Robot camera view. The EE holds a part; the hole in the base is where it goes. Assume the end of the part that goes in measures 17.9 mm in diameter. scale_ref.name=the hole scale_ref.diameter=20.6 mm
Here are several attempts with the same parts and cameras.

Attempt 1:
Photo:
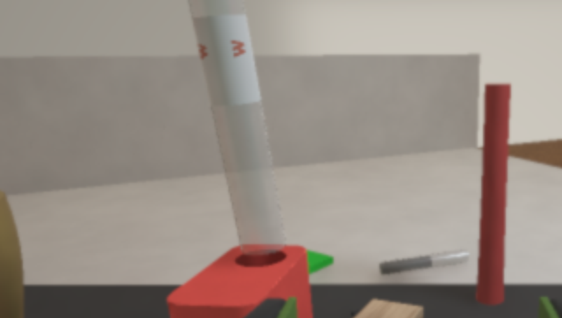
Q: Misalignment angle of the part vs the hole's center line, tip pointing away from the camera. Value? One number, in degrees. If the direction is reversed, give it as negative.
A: 1
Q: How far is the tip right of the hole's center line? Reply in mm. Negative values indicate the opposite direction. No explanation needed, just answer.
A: 2
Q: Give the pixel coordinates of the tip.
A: (264, 248)
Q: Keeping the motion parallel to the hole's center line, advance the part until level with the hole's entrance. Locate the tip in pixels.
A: (265, 257)

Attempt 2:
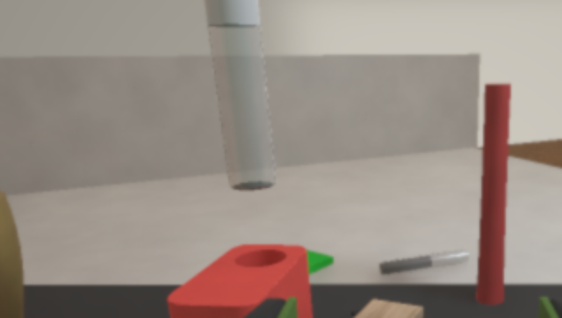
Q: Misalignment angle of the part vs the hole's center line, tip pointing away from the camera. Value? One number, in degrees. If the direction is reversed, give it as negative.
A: 0
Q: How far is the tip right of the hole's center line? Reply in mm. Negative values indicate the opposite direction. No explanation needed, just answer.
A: 0
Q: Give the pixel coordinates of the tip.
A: (253, 185)
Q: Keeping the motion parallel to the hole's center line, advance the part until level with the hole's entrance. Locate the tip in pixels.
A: (261, 257)

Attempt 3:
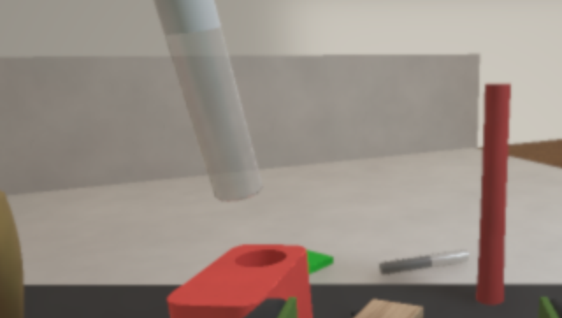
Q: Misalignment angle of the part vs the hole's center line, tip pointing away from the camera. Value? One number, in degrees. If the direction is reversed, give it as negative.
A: 7
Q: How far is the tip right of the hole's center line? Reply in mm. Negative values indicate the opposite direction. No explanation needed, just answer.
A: -5
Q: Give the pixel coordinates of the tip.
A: (239, 193)
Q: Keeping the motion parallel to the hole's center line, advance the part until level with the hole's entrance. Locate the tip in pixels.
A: (248, 263)

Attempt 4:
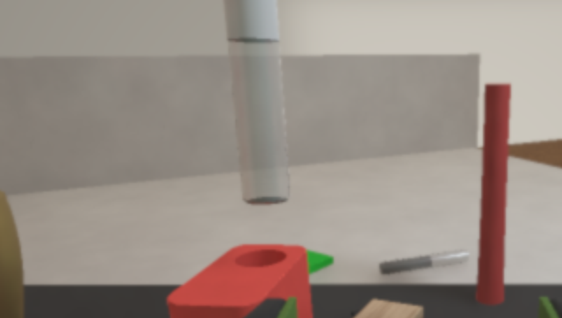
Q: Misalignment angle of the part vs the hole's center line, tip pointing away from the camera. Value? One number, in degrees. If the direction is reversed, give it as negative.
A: -3
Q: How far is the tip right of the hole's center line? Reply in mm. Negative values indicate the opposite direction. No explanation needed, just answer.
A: 5
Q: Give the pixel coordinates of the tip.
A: (267, 200)
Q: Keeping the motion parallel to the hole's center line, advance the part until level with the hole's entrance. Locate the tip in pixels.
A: (273, 260)

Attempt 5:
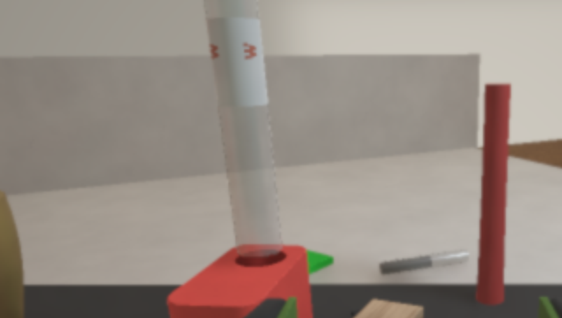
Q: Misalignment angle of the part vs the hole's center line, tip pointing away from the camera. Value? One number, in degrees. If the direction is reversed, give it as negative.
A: 0
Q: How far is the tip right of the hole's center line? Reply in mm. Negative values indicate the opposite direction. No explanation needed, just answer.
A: 0
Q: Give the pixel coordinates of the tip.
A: (260, 251)
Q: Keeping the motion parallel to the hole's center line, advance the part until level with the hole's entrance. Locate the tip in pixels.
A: (261, 258)

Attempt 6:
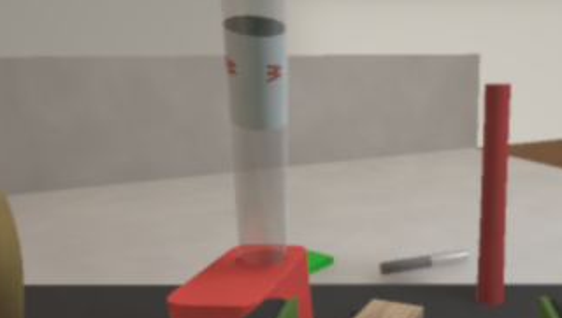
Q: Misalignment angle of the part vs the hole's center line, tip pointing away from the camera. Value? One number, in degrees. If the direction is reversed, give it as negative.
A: 22
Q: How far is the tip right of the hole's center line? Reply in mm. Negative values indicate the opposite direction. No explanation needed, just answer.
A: 1
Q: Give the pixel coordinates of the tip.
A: (263, 253)
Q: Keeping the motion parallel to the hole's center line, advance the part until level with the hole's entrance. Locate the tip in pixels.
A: (264, 265)
